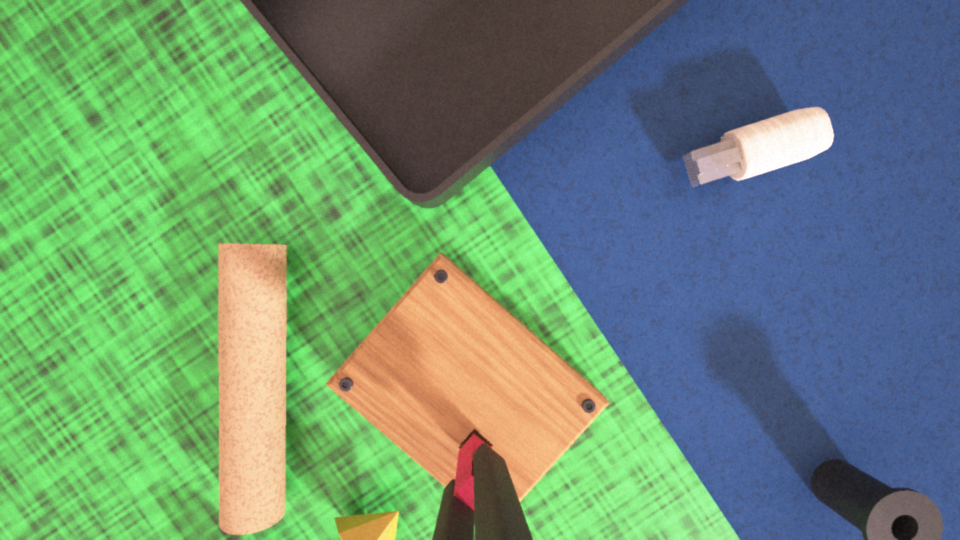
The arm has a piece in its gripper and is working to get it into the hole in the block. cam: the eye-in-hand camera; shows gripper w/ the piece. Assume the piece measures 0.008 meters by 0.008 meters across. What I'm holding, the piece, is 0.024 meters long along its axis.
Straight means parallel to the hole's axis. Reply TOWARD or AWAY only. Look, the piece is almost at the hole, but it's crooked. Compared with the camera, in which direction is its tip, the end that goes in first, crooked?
TOWARD
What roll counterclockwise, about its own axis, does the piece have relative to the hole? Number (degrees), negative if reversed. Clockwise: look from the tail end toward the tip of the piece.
2.0
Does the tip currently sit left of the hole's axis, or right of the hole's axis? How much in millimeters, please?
0.0 mm
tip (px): x=475, y=449
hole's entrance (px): x=475, y=445
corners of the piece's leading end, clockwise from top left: x=473, y=433, x=492, y=448, x=476, y=465, x=458, y=450
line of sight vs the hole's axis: 23.5°
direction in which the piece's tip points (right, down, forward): [0.01, -0.12, 0.99]
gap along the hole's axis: 2.6 mm
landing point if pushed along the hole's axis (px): x=475, y=446
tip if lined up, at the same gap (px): x=475, y=449
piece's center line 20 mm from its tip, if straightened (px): x=474, y=479
